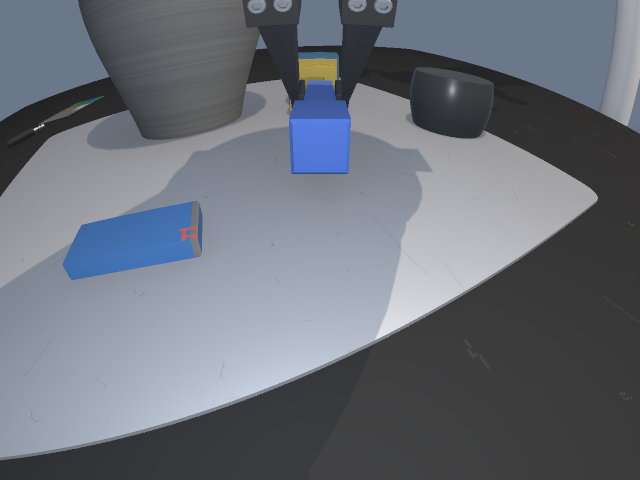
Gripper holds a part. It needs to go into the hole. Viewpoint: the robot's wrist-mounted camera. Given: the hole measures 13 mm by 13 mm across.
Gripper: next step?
Shift the part 4.2 mm left and 0.8 mm down in the image. Then guide it straight in.
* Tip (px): (320, 91)
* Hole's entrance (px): (312, 89)
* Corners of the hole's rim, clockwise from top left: (300, 78), (324, 78), (324, 100), (301, 100)
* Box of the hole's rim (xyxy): [300, 78, 324, 100]
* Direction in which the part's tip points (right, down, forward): [0.00, -0.62, 0.79]
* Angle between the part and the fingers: 66°
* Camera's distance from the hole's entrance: 18.6 cm
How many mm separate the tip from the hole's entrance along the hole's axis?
Hard to tell when looking along the axis: probably 0 to 18 mm. A look from the side would settle it.
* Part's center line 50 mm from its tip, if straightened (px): (320, 117)
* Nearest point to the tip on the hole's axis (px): (311, 93)
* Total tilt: 0°
